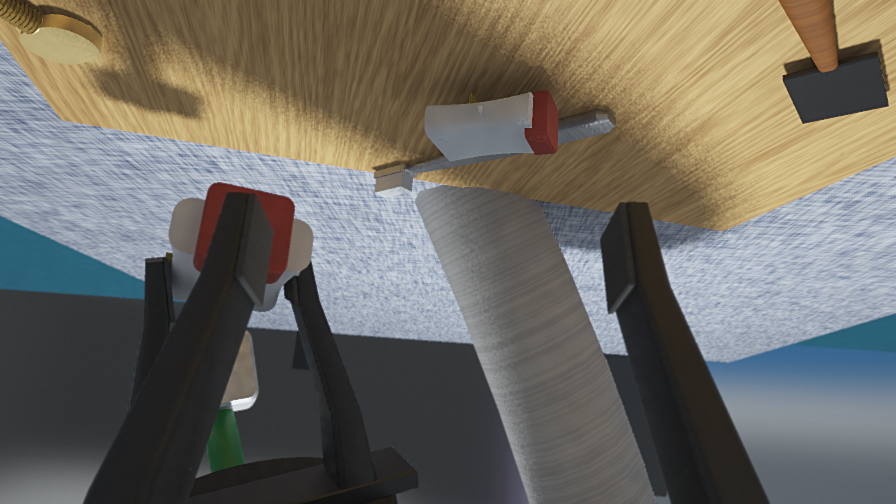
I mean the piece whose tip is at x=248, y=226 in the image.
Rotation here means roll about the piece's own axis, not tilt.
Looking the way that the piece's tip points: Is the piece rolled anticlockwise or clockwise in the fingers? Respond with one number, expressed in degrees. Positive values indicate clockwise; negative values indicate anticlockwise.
-17
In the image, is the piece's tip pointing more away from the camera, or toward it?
toward
